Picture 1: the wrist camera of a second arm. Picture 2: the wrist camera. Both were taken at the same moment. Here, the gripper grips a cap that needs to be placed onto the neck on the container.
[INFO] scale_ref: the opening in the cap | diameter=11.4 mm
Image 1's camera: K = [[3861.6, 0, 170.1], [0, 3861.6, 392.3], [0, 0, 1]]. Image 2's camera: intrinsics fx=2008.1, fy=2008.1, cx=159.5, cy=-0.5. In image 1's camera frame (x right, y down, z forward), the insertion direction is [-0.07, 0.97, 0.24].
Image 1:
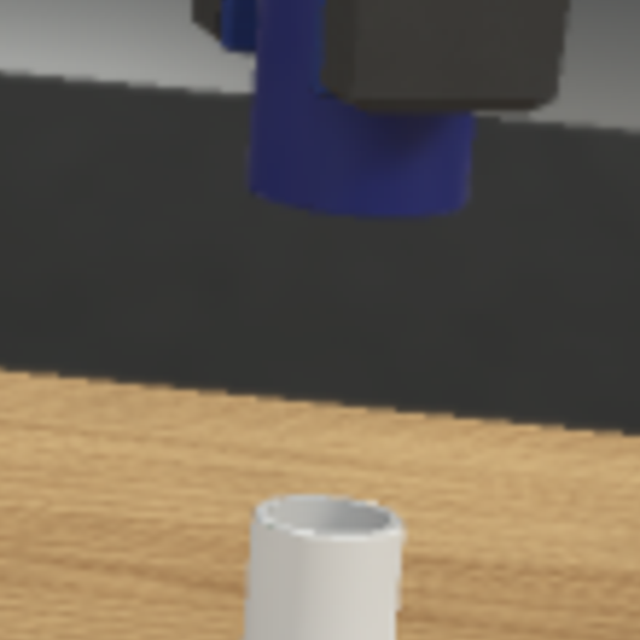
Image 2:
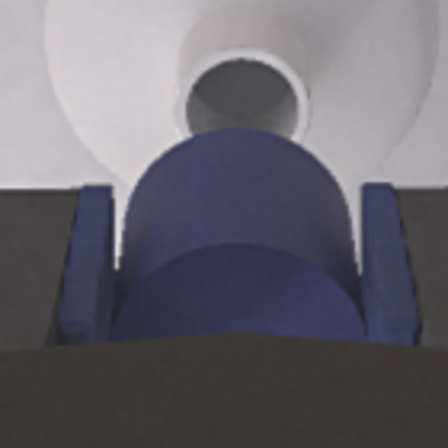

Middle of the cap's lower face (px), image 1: (356, 196)
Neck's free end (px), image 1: (328, 515)
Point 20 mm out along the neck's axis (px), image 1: (353, 216)
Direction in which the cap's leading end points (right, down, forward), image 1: [-0.07, 0.97, 0.24]
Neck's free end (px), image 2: (242, 111)
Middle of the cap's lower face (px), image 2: (237, 232)
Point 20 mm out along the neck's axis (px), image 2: (244, 224)
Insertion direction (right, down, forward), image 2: [0.03, -0.30, 0.95]
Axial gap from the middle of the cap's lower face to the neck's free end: 21.4 mm
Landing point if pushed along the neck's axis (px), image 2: (236, 110)
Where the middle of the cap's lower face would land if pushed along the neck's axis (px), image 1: (330, 517)
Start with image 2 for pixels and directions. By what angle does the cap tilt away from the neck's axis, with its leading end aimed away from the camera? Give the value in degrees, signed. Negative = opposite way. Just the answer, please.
0
